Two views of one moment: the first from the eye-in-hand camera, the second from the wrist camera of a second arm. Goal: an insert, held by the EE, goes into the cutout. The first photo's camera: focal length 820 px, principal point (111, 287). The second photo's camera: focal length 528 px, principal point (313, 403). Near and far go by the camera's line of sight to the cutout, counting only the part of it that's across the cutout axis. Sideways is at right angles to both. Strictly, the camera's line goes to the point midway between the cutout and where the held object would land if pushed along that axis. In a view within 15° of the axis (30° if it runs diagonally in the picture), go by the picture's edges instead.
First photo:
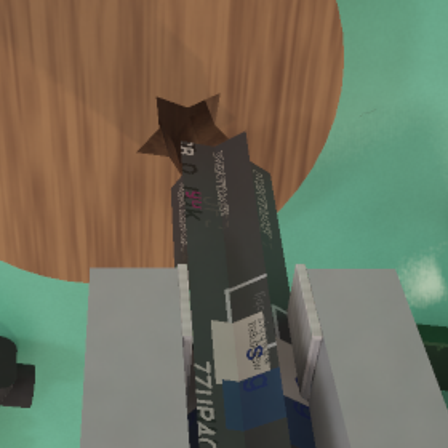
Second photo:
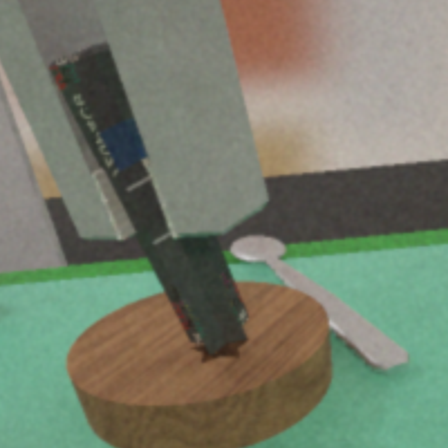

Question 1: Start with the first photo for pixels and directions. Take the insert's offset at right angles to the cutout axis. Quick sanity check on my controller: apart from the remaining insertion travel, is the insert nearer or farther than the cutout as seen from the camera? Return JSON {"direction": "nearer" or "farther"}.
{"direction": "farther"}
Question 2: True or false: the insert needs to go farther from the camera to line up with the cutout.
False
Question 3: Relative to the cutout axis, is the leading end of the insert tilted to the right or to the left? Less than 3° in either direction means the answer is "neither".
right
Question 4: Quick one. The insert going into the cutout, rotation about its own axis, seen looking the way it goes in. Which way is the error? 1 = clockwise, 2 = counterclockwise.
2
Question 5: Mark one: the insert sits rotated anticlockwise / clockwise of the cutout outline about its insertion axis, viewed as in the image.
anticlockwise
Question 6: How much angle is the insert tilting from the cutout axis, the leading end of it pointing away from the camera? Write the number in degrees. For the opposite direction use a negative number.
-9
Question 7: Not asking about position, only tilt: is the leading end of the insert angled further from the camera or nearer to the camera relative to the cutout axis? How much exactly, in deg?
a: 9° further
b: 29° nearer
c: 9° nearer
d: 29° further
c
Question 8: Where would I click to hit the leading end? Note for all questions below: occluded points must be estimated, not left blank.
(217, 166)
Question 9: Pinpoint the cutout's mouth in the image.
(186, 134)
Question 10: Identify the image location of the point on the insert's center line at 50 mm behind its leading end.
(241, 392)
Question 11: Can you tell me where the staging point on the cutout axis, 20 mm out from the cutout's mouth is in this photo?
(205, 189)
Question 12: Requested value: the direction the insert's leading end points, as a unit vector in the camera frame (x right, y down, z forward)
[0.02, -0.76, 0.65]
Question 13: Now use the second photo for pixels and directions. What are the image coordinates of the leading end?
(223, 336)
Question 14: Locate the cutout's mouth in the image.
(220, 348)
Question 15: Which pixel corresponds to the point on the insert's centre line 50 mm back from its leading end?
(143, 161)
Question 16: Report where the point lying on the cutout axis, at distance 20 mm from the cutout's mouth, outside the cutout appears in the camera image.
(208, 286)
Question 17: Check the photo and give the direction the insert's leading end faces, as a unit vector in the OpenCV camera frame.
[0.26, 0.71, 0.65]
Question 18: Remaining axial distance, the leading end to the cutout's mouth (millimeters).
6.6 mm
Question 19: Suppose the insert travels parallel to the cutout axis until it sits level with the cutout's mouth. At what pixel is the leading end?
(227, 356)
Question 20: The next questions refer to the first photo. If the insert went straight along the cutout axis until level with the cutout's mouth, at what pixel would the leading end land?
(211, 149)
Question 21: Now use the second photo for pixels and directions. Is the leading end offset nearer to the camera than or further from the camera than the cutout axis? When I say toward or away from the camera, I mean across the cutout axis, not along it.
nearer
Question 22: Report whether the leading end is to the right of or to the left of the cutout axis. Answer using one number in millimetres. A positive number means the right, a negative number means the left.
+1.5
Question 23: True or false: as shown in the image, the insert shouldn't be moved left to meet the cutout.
False
